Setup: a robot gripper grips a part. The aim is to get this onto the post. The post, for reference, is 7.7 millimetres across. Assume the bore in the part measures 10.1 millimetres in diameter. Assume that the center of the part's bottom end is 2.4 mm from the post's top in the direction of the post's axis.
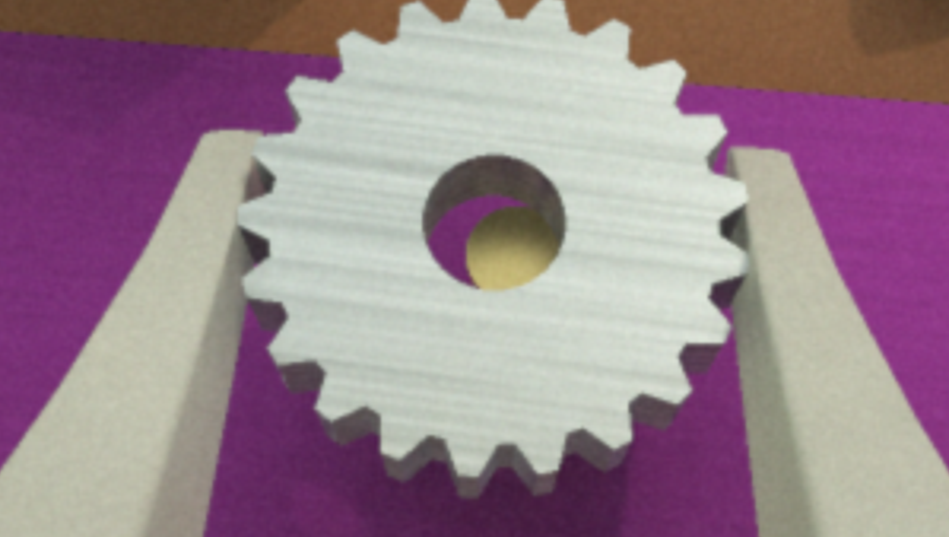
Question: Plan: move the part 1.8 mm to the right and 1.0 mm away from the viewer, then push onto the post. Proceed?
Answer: No. Swing the part's back end 2.7° to the left, pivoting on its lower end. Then make that move, and slide it straight on.
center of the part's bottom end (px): (492, 259)
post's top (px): (516, 253)
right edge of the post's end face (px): (566, 248)
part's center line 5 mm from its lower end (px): (493, 237)
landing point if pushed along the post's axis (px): (494, 268)
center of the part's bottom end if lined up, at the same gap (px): (515, 244)
